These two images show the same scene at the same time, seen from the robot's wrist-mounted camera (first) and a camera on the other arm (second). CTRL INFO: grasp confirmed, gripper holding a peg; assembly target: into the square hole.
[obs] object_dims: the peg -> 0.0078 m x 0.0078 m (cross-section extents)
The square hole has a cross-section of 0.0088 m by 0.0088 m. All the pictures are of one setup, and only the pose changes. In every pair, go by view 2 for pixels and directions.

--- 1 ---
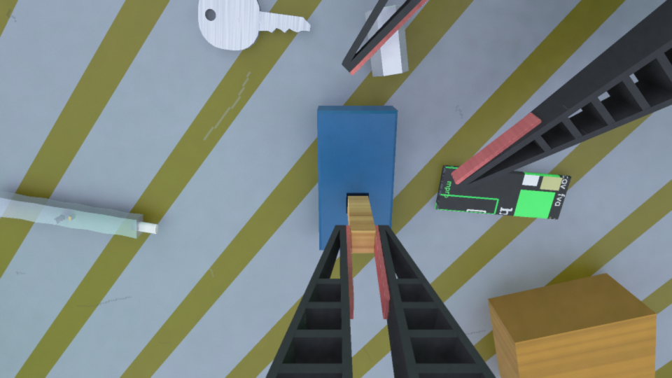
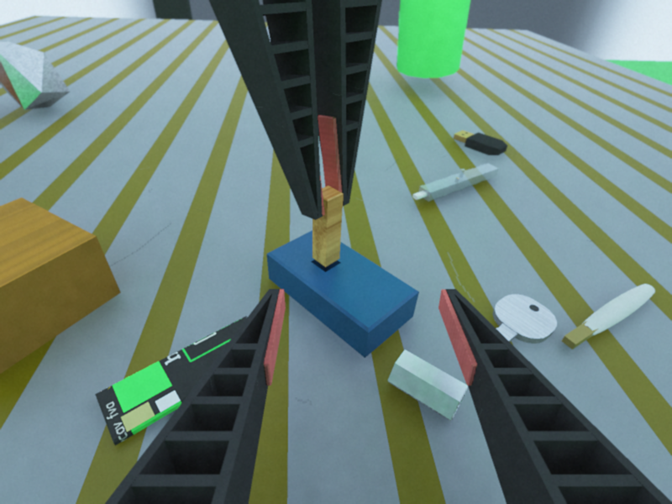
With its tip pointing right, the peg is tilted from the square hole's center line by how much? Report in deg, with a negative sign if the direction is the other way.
0

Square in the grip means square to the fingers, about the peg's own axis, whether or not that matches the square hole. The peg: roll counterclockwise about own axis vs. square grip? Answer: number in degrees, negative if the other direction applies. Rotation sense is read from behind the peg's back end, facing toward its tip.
0

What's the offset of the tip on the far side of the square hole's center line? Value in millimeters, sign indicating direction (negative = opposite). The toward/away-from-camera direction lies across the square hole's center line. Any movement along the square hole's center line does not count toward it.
0.0

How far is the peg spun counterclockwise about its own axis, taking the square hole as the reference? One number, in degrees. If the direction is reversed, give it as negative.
0

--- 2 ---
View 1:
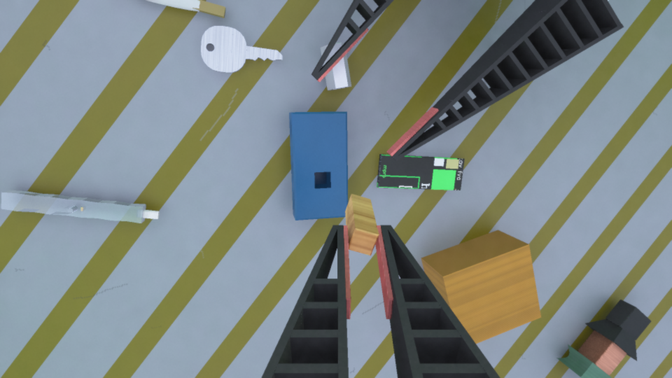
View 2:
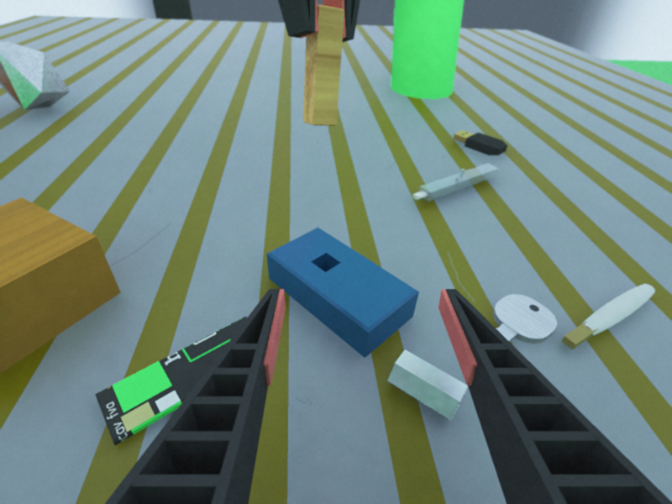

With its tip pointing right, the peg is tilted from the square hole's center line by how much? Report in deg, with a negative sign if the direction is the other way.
-2

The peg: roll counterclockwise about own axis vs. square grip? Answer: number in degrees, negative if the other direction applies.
-17

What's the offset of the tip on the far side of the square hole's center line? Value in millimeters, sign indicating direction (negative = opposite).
-2.3

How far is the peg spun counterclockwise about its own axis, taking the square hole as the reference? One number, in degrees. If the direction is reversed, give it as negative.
-17

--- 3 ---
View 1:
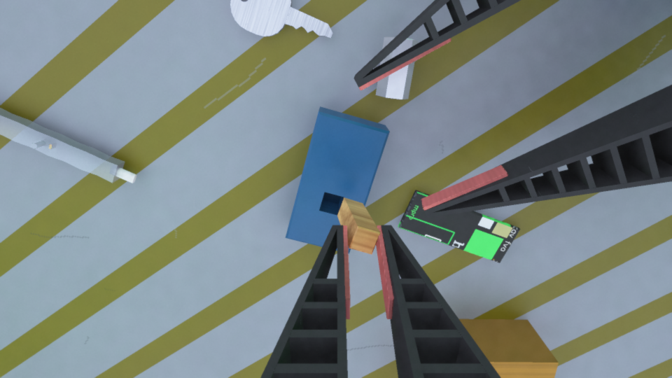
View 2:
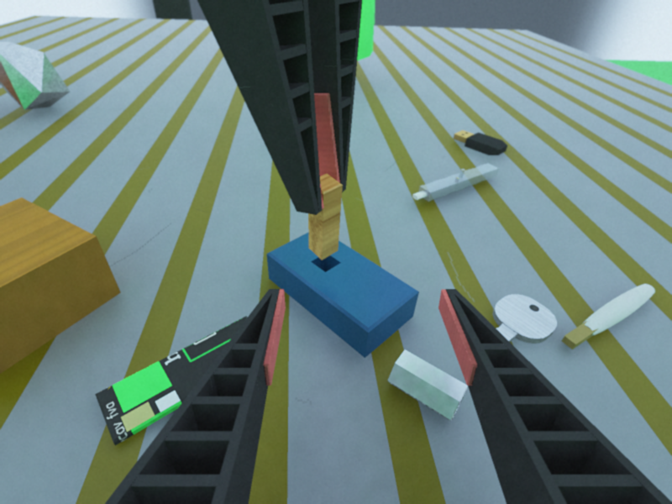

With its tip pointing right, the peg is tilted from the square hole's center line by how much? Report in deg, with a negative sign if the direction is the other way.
0

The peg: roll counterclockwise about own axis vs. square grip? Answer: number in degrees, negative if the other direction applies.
-20

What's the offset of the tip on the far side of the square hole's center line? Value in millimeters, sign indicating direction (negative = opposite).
-7.7

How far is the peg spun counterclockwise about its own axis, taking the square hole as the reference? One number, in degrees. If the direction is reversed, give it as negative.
-4

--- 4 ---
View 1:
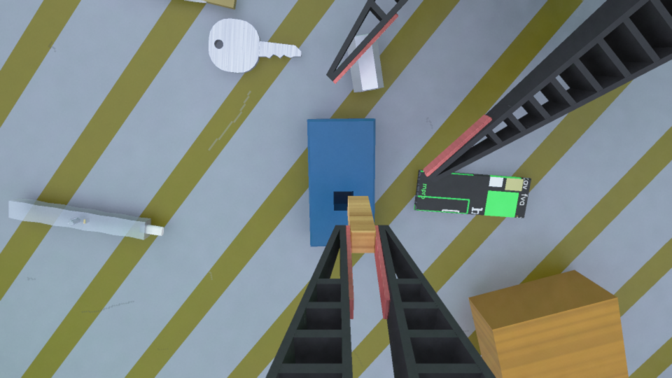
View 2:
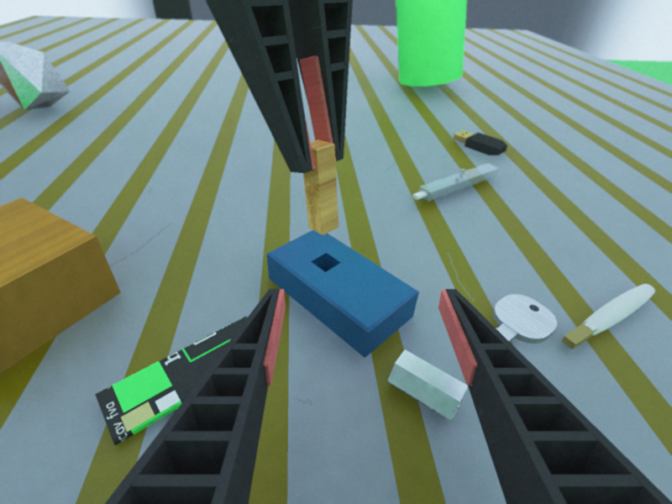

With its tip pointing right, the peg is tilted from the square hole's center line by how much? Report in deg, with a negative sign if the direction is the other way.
5

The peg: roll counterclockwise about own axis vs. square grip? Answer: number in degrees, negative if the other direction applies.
0

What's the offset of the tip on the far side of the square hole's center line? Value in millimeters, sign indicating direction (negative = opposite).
-5.7

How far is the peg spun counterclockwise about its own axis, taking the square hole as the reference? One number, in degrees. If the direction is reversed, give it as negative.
-1
